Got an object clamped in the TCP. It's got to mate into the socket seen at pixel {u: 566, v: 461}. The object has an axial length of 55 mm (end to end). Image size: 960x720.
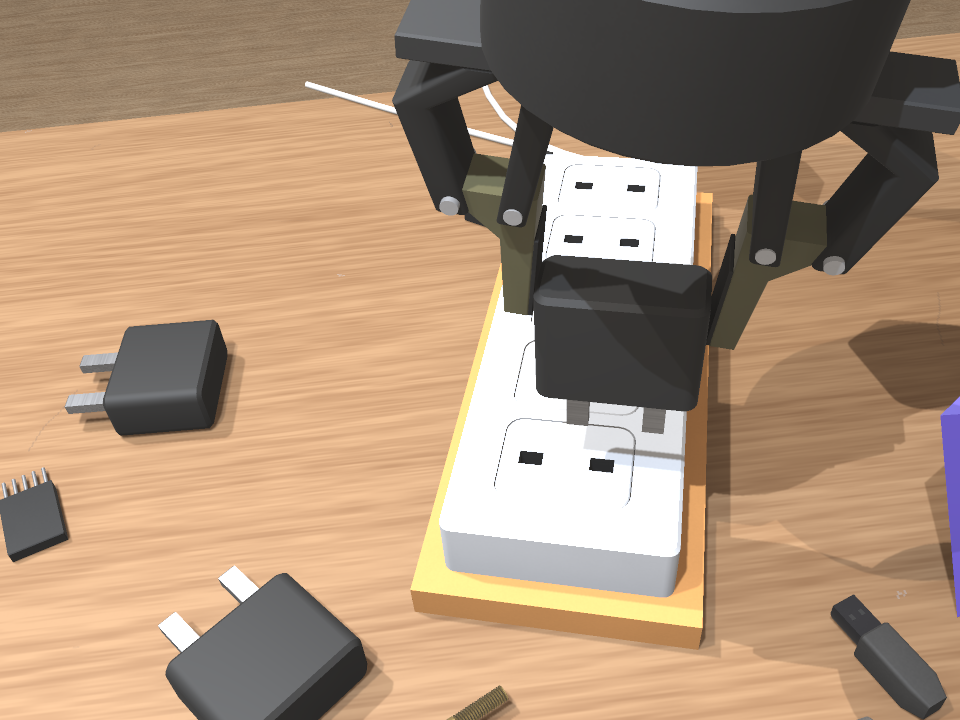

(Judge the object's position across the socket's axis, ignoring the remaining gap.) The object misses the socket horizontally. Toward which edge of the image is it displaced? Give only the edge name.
right
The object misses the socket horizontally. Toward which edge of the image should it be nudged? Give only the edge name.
left
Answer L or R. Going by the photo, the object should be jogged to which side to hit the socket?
L
